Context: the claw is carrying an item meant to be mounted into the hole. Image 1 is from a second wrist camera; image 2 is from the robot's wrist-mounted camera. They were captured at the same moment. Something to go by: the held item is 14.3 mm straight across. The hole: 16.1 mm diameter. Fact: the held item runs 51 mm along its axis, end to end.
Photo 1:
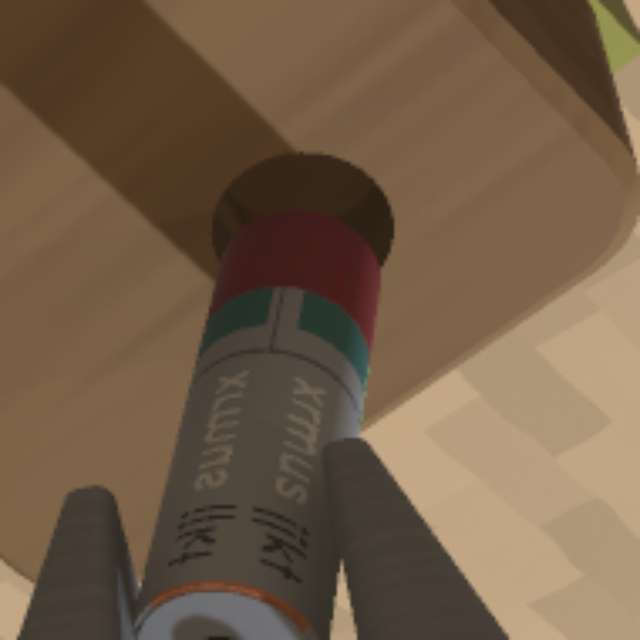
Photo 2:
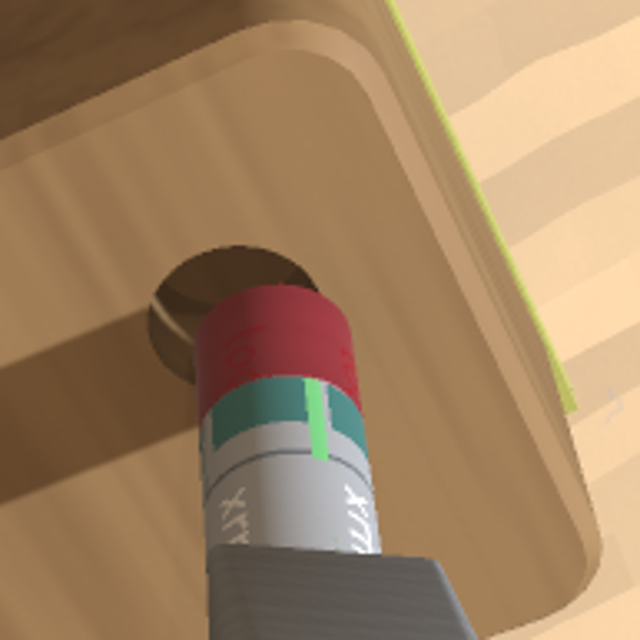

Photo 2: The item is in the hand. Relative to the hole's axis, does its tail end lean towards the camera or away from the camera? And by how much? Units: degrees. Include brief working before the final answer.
Tip at [272, 341]
20 mm back along its center line: [287, 498]
If it were straight, that would be at [288, 476]
The difference has a component of 23.2 px away from the camera
At about 9.33 px/mm, that's 23.2 / 9.33 = 2.5 mm
Its tail end leans asin(2.5 / 20) = 7° that way, so its tip points towards the camera
Answer: 7° away

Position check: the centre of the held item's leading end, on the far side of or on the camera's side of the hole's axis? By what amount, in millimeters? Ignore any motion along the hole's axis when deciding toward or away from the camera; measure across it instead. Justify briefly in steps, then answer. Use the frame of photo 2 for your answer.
Photo 2: tip at [272, 341], hole at [235, 320]
Photo 1: tip at [300, 275], hole at [302, 231]
Let g be the gap along the axis, d the offset away from photo 2's camera, and s the offset to the right in photo 2
s ≈ 3.1 mm
In photo 2 it looks 2.2 mm out along the axis: 0.56 g + 0.83 d - 0.01 s = 2.2
In photo 1 it looks -0.3 mm across the axis (right is positive): -0.94 d + 0.35 s = -0.3
Solving: g = 1.8 mm, d = 1.5 mm
Answer: 1.5 mm to the far side
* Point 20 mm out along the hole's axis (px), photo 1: [305, 356]
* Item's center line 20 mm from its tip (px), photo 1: [273, 409]
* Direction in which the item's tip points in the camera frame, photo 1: [0.24, -0.58, 0.78]
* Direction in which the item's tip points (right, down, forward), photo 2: [0.03, -0.70, 0.71]
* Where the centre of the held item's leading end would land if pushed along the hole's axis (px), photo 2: [270, 330]
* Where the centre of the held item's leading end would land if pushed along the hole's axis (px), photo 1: [299, 264]

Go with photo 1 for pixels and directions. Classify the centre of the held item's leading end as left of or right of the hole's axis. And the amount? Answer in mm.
0.3 mm left
